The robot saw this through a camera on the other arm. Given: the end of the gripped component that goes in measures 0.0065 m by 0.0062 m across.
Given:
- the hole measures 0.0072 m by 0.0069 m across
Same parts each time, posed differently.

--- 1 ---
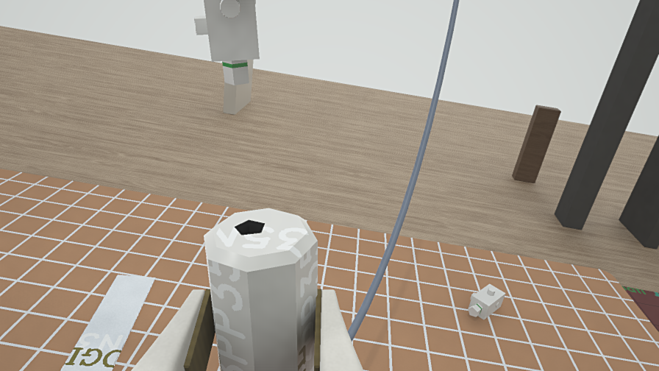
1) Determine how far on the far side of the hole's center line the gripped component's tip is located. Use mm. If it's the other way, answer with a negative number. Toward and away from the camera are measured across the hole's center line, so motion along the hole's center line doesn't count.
+26
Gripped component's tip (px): (238, 81)
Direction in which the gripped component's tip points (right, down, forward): [0.01, 0.88, 0.47]
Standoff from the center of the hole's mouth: 28 mm

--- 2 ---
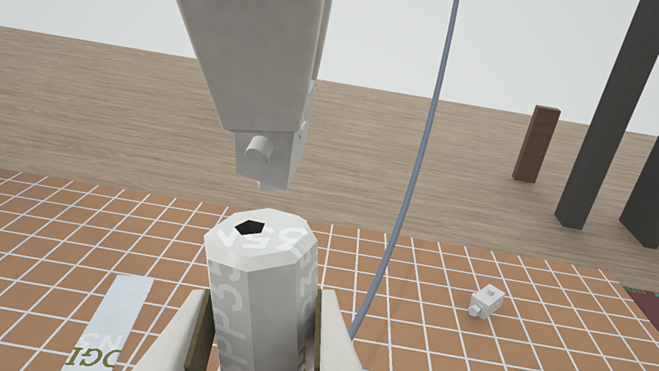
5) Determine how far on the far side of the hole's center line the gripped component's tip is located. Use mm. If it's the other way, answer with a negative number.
+2
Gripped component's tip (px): (269, 181)
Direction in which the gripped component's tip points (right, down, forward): [-0.15, 0.58, 0.80]
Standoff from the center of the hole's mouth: 10 mm

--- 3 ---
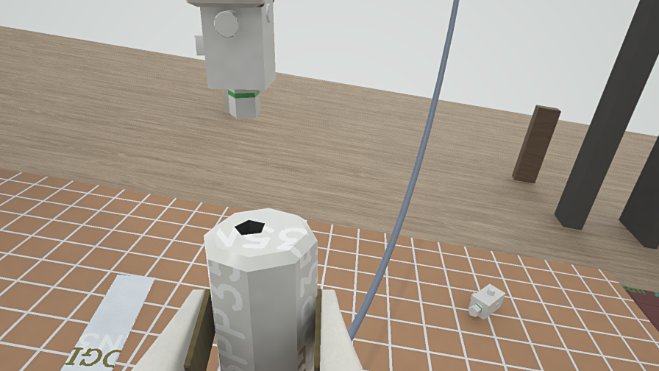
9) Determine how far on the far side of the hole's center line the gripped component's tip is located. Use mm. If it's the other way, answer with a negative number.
+2
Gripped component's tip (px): (245, 114)
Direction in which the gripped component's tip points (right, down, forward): [-0.01, 0.91, 0.42]
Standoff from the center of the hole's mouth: 26 mm

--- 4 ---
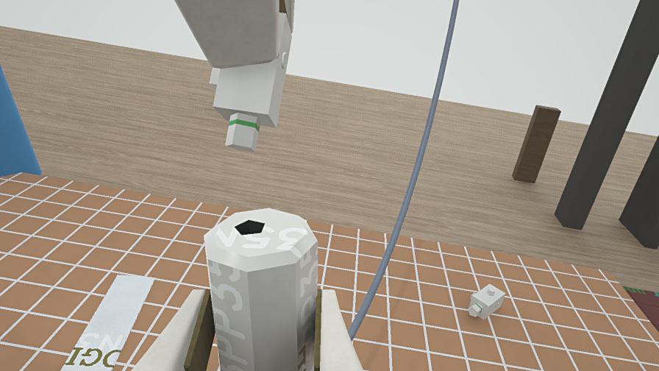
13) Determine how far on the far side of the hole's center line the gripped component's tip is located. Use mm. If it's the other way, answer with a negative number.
-1
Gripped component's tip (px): (240, 148)
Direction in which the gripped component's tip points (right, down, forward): [-0.15, 0.98, -0.12]
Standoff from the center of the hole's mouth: 20 mm

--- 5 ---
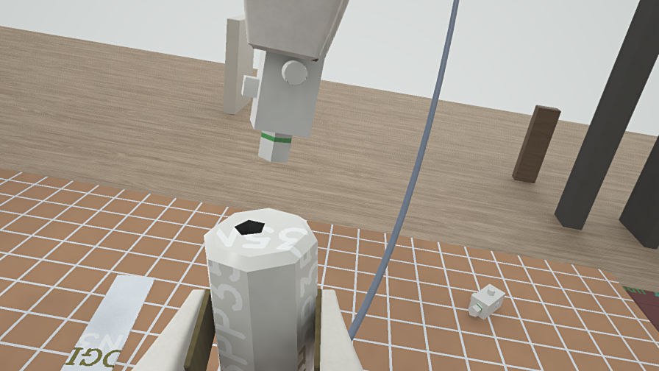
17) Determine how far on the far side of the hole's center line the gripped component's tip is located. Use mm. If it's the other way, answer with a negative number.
-2
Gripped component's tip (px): (273, 158)
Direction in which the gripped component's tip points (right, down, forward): [-0.20, 0.94, 0.27]
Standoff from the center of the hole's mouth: 17 mm
